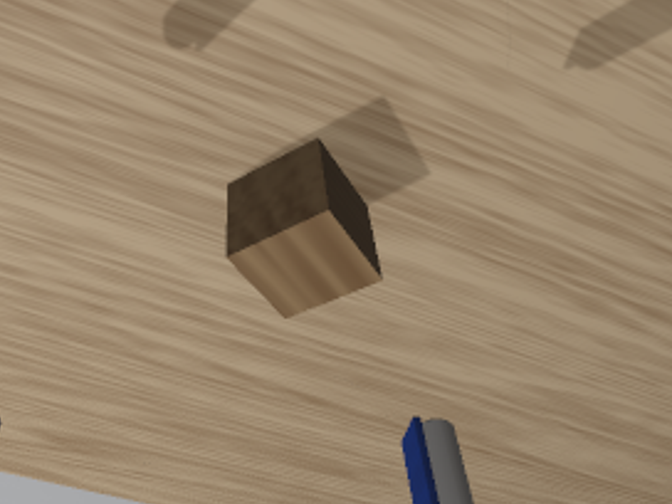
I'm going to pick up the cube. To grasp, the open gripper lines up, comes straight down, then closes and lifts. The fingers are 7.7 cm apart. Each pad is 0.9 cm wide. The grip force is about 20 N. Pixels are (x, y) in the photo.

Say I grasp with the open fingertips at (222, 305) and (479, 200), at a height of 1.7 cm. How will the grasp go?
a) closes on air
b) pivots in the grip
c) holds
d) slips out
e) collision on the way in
c
